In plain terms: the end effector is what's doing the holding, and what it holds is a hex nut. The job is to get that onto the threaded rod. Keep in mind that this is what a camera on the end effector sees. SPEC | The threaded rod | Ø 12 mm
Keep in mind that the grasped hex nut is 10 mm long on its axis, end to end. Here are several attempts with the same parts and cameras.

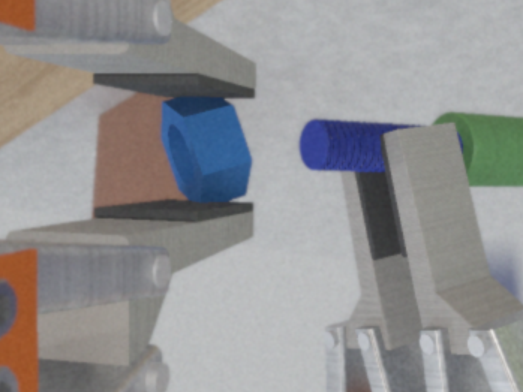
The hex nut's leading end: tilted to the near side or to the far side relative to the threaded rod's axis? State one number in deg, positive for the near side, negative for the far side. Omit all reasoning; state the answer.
7
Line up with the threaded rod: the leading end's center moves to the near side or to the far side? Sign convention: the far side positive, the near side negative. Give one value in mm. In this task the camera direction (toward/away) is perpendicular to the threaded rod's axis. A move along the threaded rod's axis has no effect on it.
6.7
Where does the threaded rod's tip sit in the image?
(312, 144)
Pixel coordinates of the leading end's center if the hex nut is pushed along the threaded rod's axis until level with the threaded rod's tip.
(329, 145)

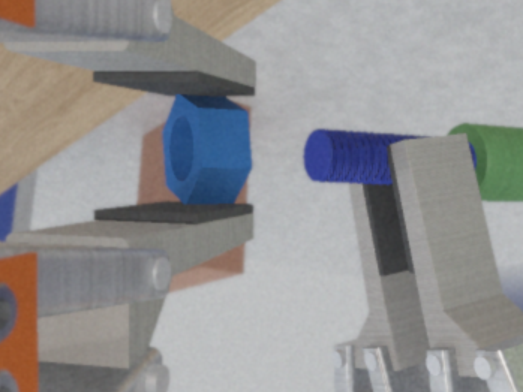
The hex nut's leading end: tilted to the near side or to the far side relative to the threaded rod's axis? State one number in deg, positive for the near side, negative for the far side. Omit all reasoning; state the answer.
0
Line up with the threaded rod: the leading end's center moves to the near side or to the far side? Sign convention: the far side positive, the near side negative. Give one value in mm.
2.1
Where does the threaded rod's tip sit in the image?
(315, 155)
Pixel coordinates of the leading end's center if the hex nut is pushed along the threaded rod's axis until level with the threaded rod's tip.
(320, 154)

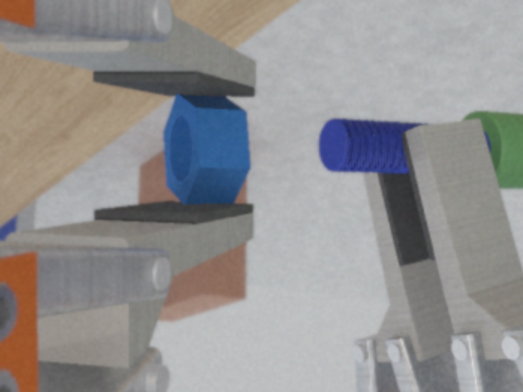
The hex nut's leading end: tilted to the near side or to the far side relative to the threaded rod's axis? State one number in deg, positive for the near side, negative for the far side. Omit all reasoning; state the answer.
2
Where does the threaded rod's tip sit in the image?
(331, 145)
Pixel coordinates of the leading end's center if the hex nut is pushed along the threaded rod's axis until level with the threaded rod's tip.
(331, 152)

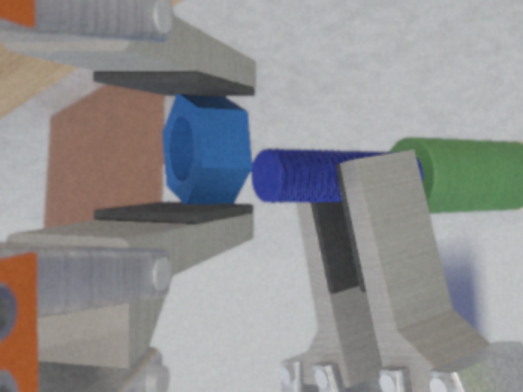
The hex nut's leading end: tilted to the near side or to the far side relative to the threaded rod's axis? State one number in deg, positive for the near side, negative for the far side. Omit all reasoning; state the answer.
6
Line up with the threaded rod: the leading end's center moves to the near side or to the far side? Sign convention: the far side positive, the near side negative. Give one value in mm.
3.6
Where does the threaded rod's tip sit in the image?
(264, 175)
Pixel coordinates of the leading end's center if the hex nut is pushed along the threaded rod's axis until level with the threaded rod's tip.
(274, 151)

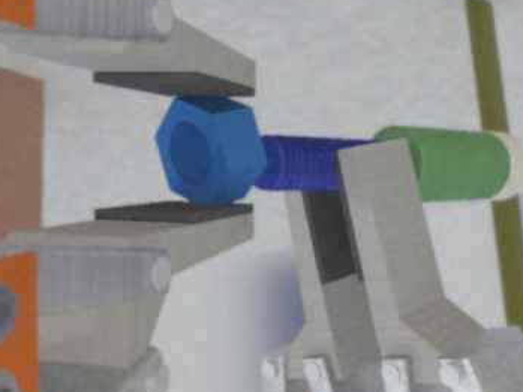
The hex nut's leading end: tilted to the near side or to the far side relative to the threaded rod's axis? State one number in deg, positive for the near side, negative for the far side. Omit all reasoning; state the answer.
-2
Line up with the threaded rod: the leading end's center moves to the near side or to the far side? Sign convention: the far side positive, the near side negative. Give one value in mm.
-2.8
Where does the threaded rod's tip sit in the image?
(263, 162)
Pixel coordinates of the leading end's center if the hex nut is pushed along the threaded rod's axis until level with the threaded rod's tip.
(254, 146)

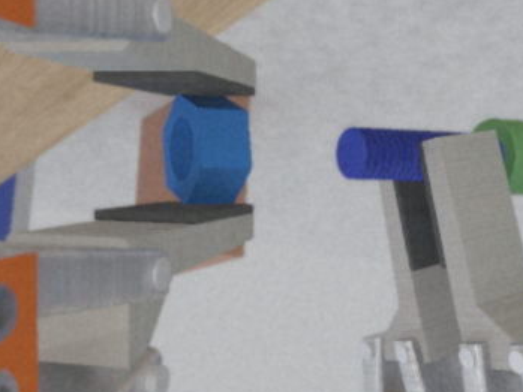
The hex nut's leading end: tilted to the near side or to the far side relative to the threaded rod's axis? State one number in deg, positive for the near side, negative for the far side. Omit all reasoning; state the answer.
0
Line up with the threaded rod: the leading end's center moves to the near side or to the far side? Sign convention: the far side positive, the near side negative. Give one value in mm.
0.0
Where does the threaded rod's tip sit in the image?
(349, 153)
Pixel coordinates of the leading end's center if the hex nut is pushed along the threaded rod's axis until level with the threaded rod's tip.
(349, 153)
